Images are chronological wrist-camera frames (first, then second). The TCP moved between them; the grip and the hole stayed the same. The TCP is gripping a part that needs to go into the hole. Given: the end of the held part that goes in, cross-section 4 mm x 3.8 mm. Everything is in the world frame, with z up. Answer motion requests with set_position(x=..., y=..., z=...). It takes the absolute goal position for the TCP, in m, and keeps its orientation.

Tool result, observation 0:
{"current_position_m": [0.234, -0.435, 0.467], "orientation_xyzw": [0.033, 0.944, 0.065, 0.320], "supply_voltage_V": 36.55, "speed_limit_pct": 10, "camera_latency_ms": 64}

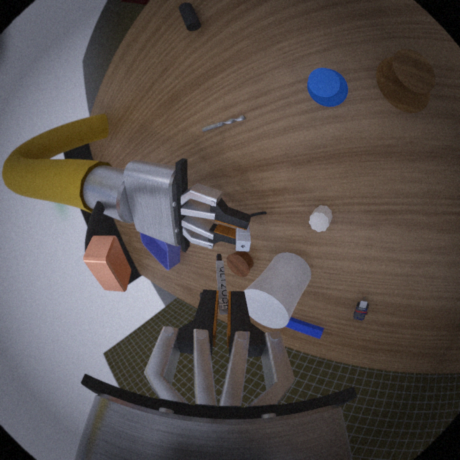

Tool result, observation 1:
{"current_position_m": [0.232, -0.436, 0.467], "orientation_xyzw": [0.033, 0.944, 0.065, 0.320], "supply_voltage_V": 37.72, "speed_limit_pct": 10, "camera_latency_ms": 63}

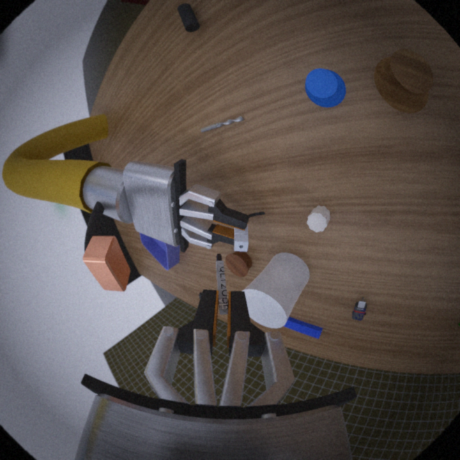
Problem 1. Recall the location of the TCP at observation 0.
[0.234, -0.435, 0.467]

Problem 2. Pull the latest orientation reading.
[0.033, 0.944, 0.065, 0.320]

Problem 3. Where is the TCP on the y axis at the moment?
-0.436 m
